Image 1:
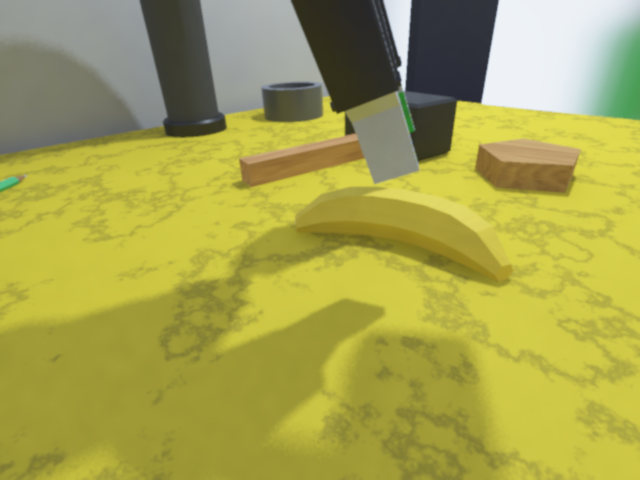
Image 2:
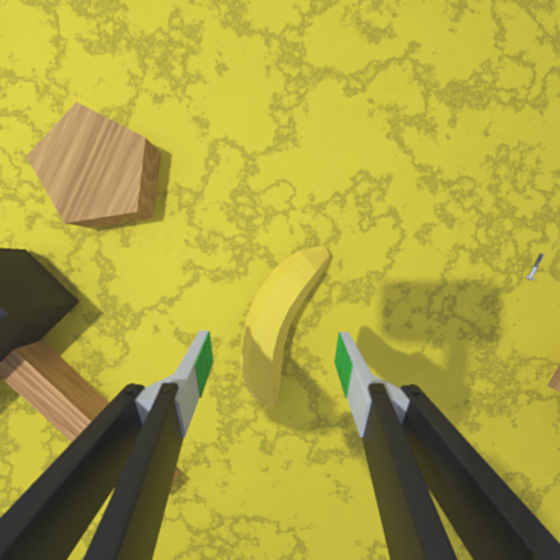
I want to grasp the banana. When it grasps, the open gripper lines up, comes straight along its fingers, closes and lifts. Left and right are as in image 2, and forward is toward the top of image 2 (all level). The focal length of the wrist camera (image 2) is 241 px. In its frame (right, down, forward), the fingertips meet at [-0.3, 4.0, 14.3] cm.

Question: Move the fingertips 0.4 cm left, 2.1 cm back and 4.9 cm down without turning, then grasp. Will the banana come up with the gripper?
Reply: Yes.

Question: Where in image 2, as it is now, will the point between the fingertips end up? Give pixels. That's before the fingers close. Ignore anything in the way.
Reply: [269, 352]

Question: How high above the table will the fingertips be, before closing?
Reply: 0.9 cm
